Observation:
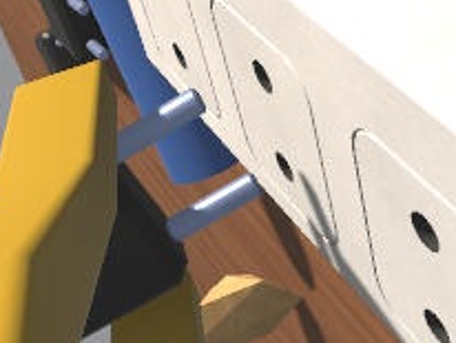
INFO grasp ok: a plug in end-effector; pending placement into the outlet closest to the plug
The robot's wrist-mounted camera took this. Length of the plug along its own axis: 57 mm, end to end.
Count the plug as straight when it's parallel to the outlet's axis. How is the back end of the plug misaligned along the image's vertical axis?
Tilted down
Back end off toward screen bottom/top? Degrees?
Toward screen bottom, 2.8°
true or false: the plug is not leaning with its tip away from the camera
true
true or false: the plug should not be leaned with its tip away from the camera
false
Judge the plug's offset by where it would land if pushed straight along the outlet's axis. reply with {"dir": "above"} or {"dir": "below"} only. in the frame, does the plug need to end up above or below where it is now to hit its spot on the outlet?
{"dir": "below"}
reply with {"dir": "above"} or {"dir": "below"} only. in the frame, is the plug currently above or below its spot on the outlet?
{"dir": "above"}
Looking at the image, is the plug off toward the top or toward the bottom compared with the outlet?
It's off toward the top of the image.
